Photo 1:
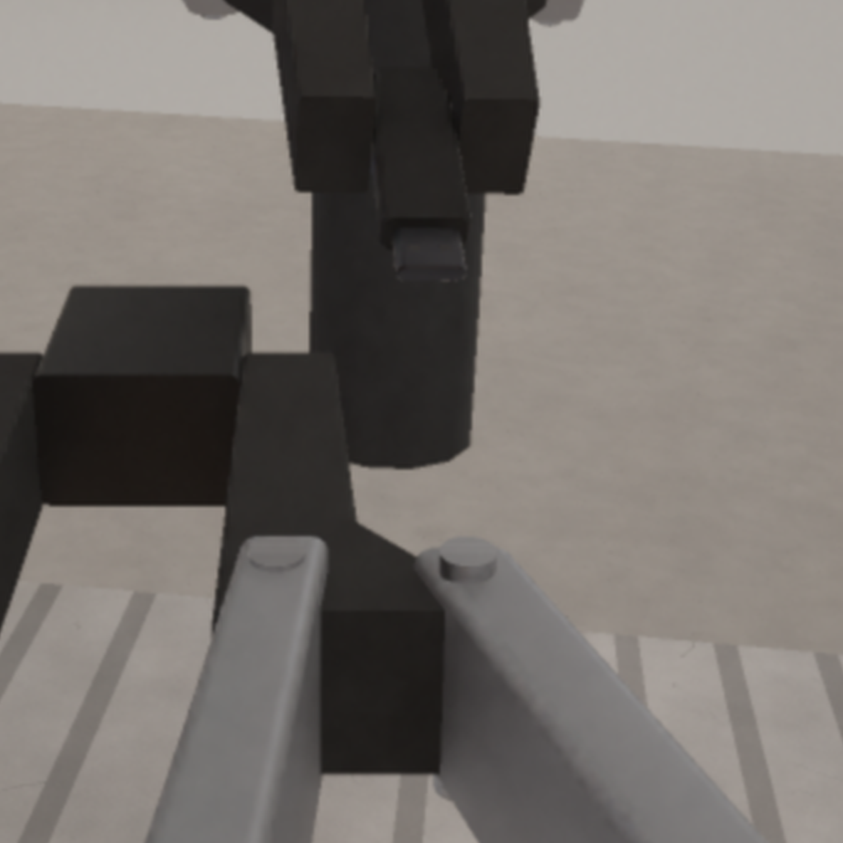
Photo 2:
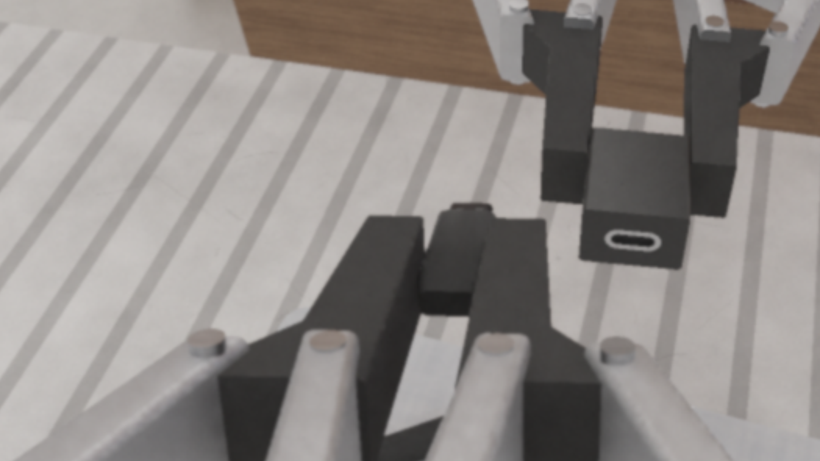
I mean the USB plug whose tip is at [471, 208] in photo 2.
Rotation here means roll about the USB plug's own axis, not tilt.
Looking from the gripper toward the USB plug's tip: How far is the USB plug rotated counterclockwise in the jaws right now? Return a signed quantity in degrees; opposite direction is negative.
0.0
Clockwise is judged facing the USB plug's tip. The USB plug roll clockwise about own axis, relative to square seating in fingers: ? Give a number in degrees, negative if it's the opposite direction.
0.0
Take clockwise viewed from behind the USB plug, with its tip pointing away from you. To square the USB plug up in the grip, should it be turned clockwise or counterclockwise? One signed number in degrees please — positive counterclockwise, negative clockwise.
0.0
